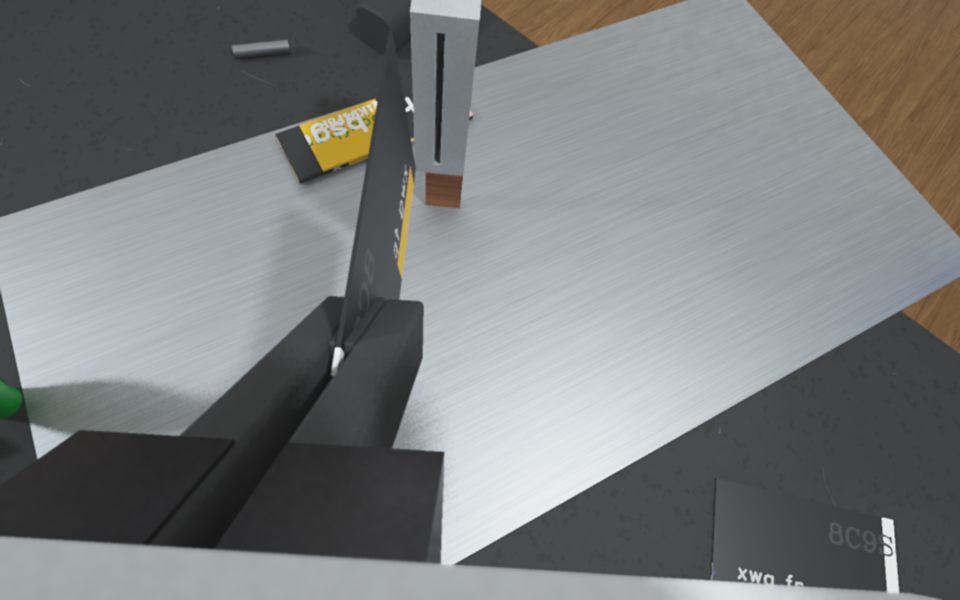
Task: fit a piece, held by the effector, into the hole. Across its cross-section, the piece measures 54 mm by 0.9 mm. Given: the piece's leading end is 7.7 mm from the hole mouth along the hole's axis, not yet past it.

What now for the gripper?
Roll the piece 4.9° clockwise, as seen from its rear end. Shift the piece 9.9 mm right and 5.9 mm away from the camera. Then guide it straight in.
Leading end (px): [404, 109]
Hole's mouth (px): [438, 109]
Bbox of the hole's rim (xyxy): [433, 34, 444, 164]
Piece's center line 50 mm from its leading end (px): [382, 265]
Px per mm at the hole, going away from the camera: 2.3
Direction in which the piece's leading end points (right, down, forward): [0.06, -0.92, 0.39]
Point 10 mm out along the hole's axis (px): [435, 135]
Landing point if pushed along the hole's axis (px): [407, 89]
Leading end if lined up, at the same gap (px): [436, 129]
